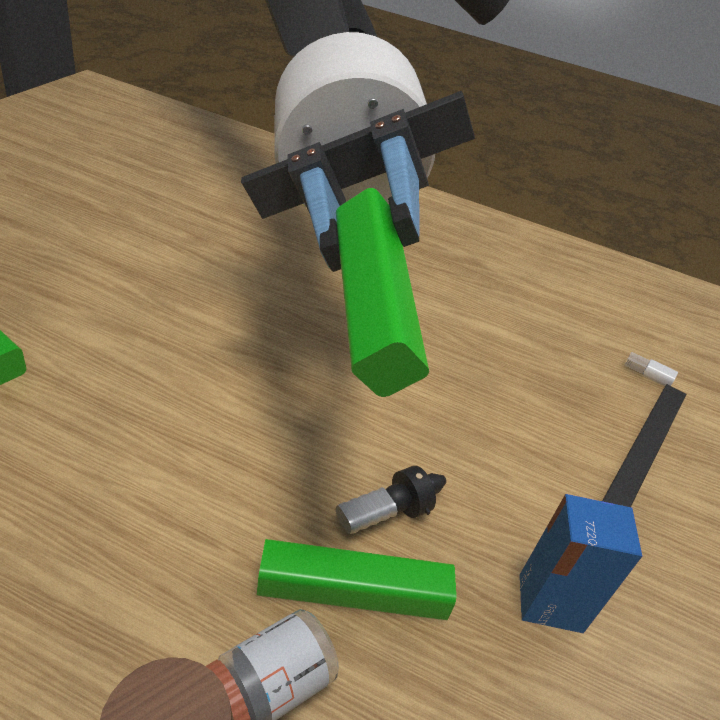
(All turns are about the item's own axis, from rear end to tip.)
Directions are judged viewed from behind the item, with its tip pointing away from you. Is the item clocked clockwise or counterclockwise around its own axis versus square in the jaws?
Clockwise
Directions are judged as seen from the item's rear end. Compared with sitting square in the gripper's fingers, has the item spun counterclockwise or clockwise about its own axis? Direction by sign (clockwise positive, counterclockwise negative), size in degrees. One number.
+14
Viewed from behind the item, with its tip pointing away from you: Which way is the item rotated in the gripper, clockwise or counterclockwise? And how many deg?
14 deg clockwise
